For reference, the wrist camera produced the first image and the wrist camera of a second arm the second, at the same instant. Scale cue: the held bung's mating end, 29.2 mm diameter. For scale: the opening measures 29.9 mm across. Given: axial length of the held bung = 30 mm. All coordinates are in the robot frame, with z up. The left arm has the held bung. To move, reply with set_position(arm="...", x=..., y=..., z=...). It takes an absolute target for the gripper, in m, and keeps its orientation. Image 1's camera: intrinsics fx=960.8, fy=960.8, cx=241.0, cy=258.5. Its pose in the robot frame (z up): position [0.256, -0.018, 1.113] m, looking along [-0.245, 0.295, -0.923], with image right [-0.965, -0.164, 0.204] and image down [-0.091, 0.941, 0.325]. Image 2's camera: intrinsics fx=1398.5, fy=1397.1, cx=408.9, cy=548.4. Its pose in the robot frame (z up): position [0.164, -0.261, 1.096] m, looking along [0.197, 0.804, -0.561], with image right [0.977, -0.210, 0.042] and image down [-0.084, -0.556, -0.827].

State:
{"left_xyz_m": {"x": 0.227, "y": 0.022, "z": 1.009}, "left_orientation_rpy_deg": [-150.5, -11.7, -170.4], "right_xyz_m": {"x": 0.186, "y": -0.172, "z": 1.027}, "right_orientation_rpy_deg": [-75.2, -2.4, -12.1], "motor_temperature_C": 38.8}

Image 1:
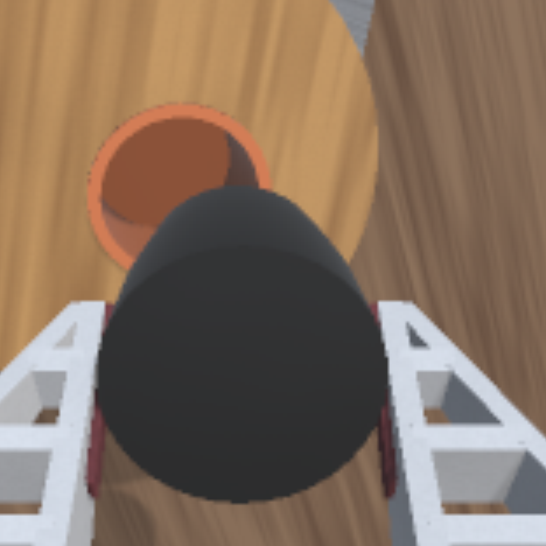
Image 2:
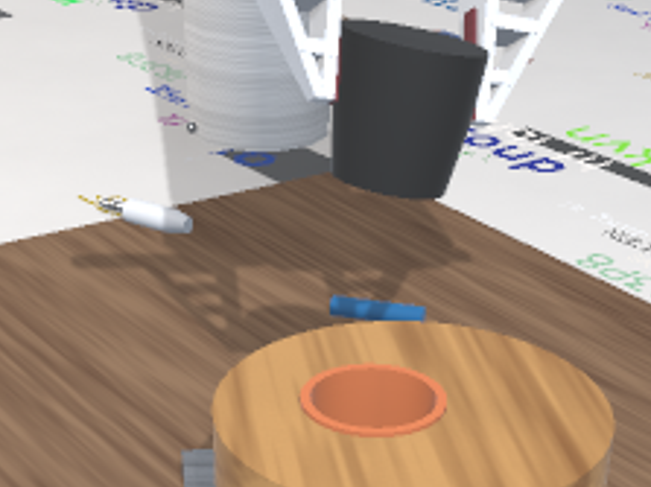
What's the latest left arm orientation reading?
[-150.5, -11.7, -170.4]
